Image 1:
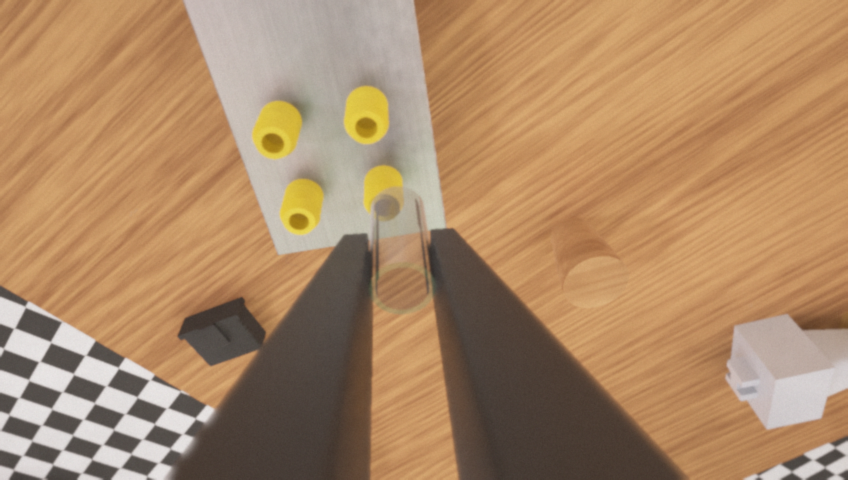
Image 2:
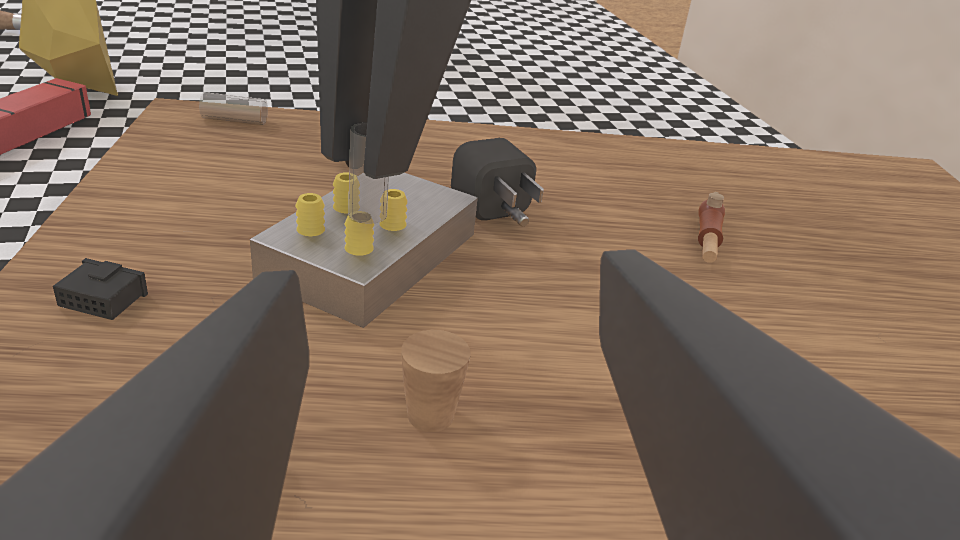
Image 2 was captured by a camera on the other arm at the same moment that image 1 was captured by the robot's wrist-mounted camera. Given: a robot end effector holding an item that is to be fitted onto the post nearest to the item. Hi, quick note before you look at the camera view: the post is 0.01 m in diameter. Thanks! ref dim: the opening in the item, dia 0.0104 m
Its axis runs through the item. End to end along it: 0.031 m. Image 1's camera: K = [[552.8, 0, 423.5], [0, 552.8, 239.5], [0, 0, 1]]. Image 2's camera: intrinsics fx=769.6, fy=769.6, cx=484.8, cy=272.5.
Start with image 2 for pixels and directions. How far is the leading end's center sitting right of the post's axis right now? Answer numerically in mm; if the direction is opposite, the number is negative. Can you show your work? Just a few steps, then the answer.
Leading end at [367, 215], post at [359, 216]
Gap along the axis ≈ 1.8 mm
Pushed straight on, it lands at [367, 219]
Its miss has a component of 8.0 px right
Scale that way ≈ 2.99 px/mm
Offset = 8.0 / 2.99 = 2.7 mm
Answer: 2.7

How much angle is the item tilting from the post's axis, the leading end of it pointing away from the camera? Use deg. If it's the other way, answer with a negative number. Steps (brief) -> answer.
If it were straight, the item would be seen about 61° from end-on
It's seen about 62° from end-on
Its rear end leans 62 - 61 = 1° away from the camera, so its leading end points towards the camera
Answer: -1

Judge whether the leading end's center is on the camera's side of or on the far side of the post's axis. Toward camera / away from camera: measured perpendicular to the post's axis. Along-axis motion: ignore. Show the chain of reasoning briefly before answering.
Image 2: leading end at [367, 215], post at [359, 216]
Image 1: leading end at [397, 209], post at [384, 207]
Let g be the gap along the axis, d the offset away from image 2's camera, and s the offset to the right in image 2
s ≈ 2.7 mm
In image 2 it looks 0.6 mm out along the axis: 0.87 g + 0.49 d = 0.6
In image 1 it looks 0.5 mm out along the axis: 0.52 g - 0.61 d - 0.6 s = 0.5
Solving: g = 1.8 mm, d = -2.0 mm
Answer: Camera's side
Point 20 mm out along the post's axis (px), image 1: [385, 257]
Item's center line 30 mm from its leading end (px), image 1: [402, 287]
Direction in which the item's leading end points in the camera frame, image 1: [-0.07, -0.55, 0.83]
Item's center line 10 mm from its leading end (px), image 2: [368, 188]
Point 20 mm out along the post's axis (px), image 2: [360, 163]
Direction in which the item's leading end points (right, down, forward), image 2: [-0.11, 0.84, 0.52]
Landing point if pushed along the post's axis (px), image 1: [397, 205]
